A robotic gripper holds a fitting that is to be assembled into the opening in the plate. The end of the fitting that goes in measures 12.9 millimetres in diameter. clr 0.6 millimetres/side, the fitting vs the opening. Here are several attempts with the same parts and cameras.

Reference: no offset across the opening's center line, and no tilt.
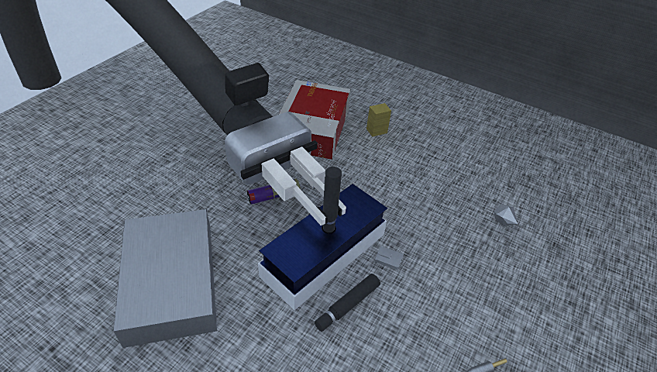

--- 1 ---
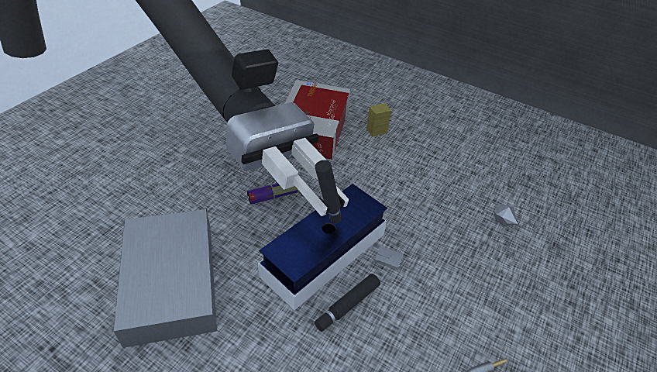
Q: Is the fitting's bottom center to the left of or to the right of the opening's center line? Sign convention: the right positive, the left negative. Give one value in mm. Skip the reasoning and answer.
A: 6.6
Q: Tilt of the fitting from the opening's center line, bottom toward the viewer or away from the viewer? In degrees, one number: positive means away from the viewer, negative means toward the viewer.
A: 5
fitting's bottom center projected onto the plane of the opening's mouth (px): (335, 224)
